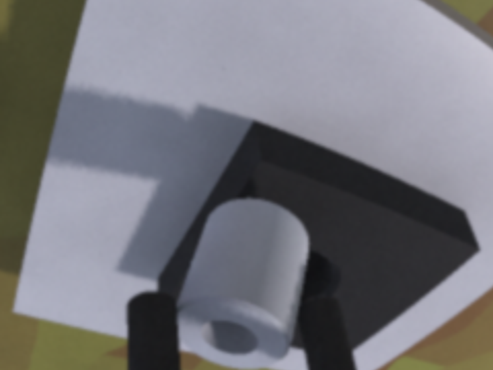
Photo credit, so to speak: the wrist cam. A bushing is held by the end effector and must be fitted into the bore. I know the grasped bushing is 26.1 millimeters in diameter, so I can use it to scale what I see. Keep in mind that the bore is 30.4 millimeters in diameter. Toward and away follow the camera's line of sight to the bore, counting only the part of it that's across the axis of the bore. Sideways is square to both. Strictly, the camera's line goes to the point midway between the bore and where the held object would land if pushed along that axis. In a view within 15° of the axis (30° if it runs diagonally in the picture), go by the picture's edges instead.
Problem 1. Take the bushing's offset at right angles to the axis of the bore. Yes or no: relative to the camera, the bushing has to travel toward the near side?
No
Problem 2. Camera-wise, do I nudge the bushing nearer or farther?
farther
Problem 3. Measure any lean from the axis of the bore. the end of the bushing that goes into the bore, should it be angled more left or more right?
left
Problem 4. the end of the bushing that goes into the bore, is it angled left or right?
right
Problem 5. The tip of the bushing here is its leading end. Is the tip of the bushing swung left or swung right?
It's swung right.
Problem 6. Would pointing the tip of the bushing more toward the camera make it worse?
No
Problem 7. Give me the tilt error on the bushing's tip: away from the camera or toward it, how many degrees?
Away from the camera, 6°
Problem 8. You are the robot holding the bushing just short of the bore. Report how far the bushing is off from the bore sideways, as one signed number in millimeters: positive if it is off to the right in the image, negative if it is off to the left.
-7.3 mm
